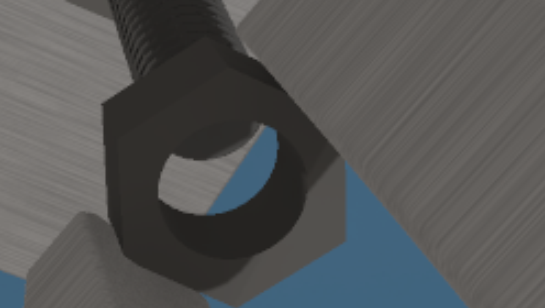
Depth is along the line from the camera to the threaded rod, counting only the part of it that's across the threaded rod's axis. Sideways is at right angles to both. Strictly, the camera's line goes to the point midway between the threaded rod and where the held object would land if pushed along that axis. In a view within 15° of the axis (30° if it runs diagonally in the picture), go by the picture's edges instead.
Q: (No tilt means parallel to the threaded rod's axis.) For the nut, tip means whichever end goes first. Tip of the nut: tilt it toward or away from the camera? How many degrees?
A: Toward, 12°
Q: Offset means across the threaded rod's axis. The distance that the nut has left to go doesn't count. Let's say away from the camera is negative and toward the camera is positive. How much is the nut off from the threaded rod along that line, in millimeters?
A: +2 mm
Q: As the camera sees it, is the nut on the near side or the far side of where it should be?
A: the near side
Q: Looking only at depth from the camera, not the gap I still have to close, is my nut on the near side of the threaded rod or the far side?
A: It's on the near side.
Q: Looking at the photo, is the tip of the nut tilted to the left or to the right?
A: To the left.
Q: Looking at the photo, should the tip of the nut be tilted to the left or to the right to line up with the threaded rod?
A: To the right.
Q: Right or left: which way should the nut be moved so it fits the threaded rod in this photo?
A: right
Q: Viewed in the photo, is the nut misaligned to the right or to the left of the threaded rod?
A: Left
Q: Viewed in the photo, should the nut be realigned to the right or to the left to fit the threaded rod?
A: Right
